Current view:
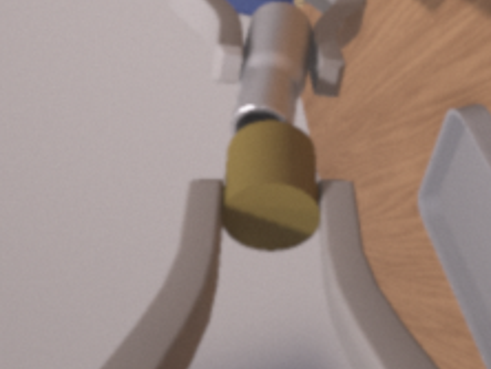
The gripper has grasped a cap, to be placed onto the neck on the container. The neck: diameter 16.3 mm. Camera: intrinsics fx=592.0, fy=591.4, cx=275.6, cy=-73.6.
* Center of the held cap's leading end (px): x=271, y=153
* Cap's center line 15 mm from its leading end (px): x=271, y=207
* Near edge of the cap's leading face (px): x=277, y=120
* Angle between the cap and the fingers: 0°
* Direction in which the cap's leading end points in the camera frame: [0.00, -0.44, 0.90]
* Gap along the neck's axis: 7.7 mm
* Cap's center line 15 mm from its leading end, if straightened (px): x=262, y=206
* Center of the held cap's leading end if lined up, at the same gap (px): x=256, y=155
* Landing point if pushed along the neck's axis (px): x=275, y=129

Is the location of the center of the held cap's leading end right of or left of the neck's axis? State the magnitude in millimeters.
Right, 3.3 mm

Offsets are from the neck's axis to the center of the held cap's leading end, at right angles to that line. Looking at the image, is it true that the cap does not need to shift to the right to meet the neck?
Yes

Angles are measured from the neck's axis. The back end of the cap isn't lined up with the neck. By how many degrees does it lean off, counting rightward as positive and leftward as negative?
+7°

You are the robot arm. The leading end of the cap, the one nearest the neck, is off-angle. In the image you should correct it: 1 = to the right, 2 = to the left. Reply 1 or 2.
1

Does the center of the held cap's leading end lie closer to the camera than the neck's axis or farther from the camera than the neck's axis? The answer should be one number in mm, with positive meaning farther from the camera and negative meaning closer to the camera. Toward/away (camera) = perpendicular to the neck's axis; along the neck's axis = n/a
-1.6
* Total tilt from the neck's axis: 7°
